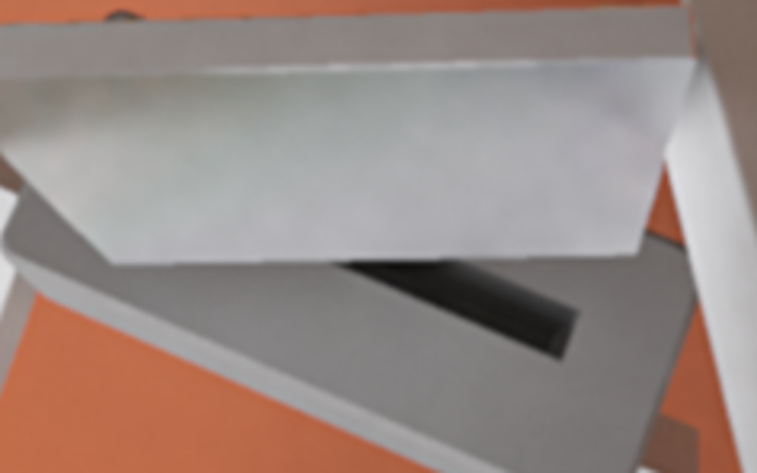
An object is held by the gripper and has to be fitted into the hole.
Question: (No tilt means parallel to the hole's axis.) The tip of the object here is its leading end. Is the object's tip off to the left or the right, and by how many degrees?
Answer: The right, 5°

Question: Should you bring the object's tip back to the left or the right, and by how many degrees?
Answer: The left, 5°

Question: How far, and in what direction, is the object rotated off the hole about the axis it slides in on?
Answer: 23 degrees counterclockwise

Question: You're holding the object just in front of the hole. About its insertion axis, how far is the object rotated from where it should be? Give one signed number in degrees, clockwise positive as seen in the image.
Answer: -23°

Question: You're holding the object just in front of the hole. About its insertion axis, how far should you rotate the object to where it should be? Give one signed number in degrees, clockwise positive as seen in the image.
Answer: +23°

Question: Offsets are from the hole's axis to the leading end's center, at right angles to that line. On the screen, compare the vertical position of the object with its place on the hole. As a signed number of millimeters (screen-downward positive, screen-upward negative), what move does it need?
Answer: -2 mm

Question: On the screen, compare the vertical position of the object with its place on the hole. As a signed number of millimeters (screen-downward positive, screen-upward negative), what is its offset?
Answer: +2 mm

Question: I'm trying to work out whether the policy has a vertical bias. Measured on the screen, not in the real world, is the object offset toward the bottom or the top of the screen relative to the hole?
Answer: Bottom

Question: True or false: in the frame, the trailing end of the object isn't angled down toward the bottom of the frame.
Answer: True

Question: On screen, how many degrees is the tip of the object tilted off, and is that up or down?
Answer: 3°, down

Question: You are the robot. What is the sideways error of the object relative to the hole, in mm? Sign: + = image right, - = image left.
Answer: +4 mm

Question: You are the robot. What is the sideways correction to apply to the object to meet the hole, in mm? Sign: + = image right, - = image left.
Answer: -4 mm
